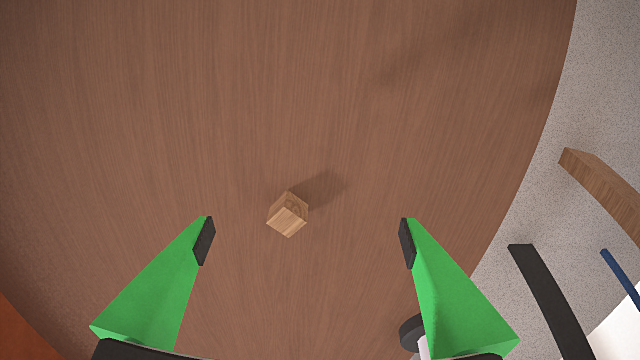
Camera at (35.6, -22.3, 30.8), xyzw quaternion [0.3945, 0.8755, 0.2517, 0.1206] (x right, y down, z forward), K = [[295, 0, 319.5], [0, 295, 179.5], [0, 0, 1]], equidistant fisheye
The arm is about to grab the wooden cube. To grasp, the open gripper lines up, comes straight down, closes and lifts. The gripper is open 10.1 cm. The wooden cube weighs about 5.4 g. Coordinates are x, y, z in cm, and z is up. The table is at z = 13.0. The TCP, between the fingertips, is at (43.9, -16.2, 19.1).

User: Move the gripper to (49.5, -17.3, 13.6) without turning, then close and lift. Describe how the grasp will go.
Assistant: It's held firmly, and lifts cleanly.

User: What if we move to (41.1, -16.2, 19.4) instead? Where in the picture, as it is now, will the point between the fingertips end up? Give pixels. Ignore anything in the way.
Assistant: (342, 196)

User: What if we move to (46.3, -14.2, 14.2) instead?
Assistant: (309, 213)

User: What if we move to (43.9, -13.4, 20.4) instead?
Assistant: (344, 266)

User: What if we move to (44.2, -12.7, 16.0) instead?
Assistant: (346, 223)
